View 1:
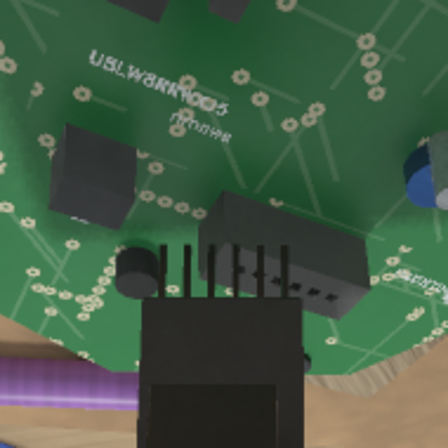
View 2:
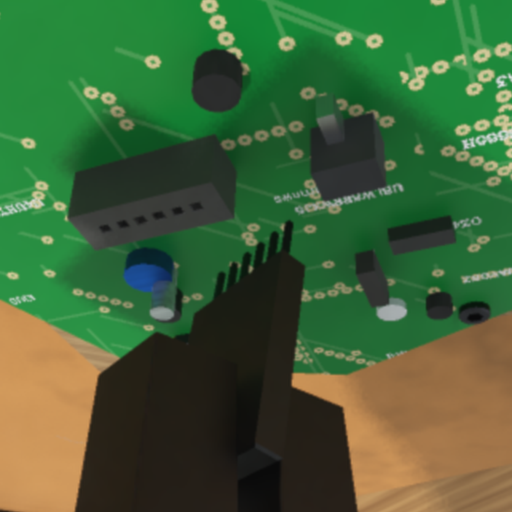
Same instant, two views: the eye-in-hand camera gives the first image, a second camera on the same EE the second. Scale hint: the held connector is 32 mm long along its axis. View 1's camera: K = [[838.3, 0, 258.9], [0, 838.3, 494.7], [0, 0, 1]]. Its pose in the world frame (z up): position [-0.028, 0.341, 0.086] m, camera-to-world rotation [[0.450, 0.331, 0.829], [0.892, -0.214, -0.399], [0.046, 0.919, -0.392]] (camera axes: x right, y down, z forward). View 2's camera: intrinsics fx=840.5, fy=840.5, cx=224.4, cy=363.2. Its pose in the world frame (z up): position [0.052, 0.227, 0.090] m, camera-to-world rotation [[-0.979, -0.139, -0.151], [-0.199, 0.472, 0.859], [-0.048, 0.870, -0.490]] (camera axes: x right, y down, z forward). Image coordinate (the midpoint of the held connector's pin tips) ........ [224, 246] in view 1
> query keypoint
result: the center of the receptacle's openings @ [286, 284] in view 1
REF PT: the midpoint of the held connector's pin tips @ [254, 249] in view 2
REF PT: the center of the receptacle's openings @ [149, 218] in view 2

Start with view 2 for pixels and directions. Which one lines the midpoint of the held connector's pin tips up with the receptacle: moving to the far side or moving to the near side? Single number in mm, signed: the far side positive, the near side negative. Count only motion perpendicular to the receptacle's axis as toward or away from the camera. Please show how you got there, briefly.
View 2: tip at [254, 249], receptacle at [149, 218]
View 1: tip at [224, 246], receptacle at [286, 284]
Let g be the gap along the axis, d the offset away from view 2's camera, and s the offset to the right in view 2
s ≈ 13.1 mm
In view 2 it looks 2.0 mm out along the axis: 0.78 g + 0.62 d - 0.05 s = 2.0
In view 1 it looks -4.4 mm out along the axis: 0.8 g - 0.3 d - 0.52 s = -4.4
Solving: g = 3.1 mm, d = 0.3 mm
So: -0.3
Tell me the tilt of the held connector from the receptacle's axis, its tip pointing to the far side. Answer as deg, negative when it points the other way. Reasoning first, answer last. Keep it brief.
Tip at [254, 249]
10 mm back along its center line: [243, 310]
If it were straight, that would be at [251, 318]
The difference has a component of 6.0 px to the near side
At about 4.7 px/mm, that's 6.0 / 4.7 = 1.3 mm
Its back end leans asin(1.3 / 10) = 7° that way, so its tip points to the far side
So: 7
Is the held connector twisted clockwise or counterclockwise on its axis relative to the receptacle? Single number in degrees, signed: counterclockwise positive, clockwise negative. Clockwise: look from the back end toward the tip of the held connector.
29
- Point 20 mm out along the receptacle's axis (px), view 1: [297, 434]
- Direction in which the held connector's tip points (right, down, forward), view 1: [0.00, -0.97, 0.24]
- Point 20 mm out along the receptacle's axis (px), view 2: [133, 358]
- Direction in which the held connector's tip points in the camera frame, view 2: [0.14, -0.79, 0.60]
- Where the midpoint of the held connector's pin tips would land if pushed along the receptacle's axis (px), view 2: [255, 229]
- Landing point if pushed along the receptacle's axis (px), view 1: [223, 222]
